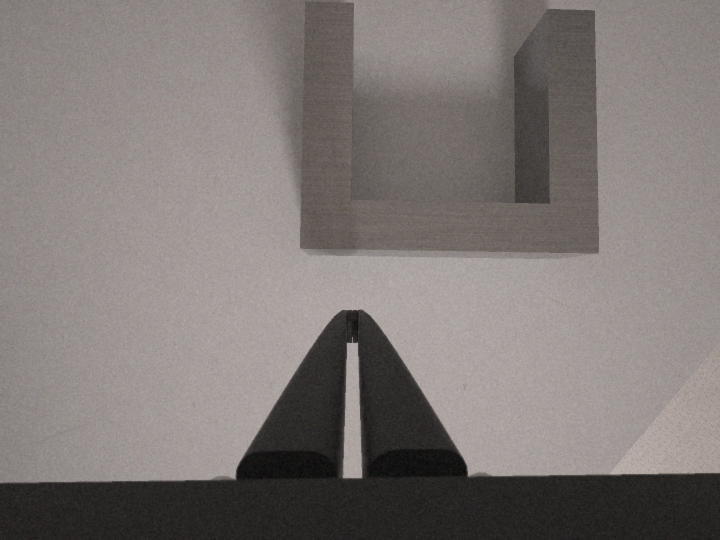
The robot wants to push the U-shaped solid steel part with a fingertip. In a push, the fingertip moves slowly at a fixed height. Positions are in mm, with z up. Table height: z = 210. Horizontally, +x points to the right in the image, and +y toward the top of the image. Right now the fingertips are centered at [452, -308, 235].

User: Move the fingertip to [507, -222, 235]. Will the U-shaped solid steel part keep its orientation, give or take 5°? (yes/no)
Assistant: yes

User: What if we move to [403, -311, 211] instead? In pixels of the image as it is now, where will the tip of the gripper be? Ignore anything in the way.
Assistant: [261, 320]

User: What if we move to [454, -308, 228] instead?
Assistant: [356, 319]

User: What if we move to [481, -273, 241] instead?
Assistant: [415, 243]

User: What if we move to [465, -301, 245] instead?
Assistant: [381, 304]

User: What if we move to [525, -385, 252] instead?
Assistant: [526, 509]

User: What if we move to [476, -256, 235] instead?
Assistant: [402, 211]
